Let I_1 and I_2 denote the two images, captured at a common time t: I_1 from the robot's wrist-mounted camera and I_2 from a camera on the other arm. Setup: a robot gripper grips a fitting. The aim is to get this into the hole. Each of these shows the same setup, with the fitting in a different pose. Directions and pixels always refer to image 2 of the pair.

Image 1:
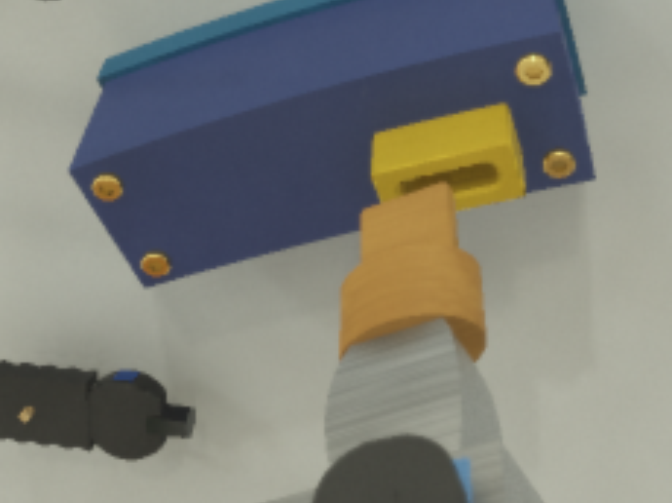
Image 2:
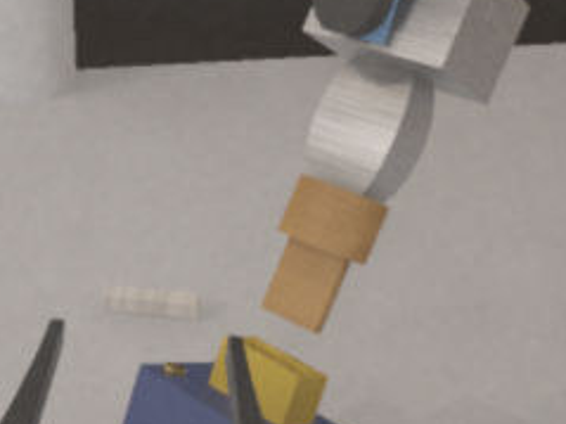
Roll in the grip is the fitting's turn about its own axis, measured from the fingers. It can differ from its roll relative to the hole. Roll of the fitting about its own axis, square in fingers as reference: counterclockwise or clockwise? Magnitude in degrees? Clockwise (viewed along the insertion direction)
Counterclockwise, 7°
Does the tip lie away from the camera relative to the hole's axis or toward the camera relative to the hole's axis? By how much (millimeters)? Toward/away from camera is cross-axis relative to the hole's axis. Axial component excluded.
Toward, 7.7 mm

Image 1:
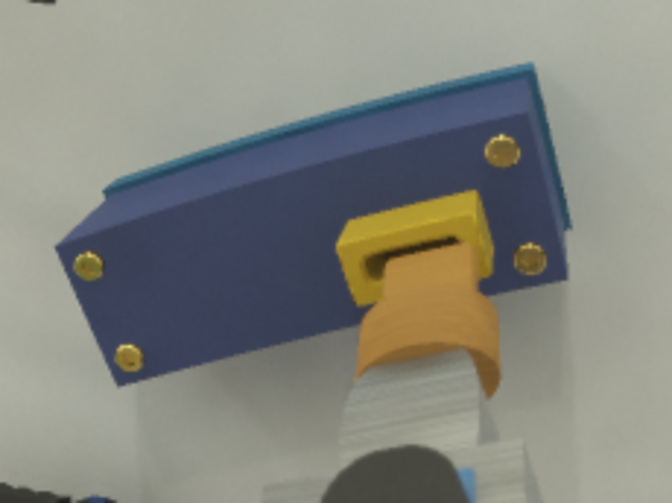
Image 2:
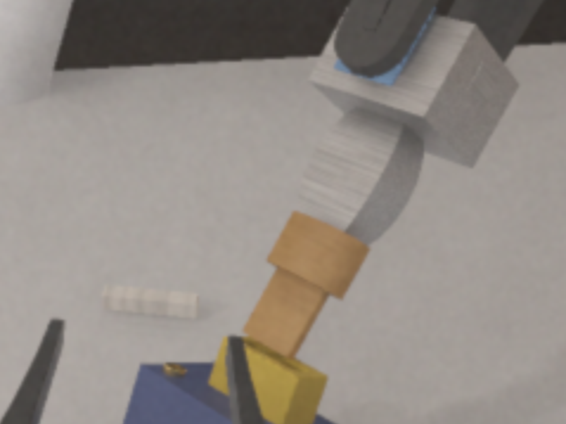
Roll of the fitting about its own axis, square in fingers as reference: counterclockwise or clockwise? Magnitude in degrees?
0°
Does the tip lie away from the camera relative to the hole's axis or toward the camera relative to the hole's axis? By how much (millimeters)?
Away, 1.7 mm
